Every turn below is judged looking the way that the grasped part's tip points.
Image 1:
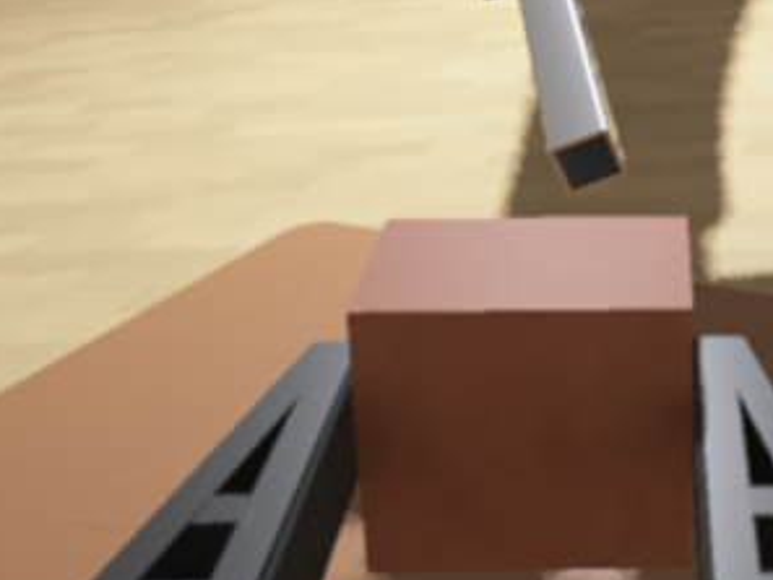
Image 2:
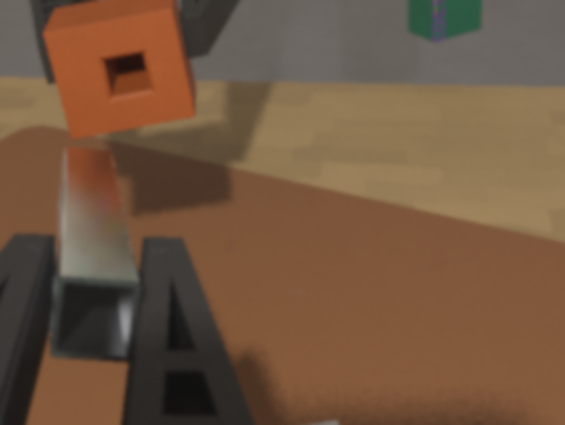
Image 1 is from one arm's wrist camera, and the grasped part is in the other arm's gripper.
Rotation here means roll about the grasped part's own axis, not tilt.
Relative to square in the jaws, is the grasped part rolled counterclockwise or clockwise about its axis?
Clockwise
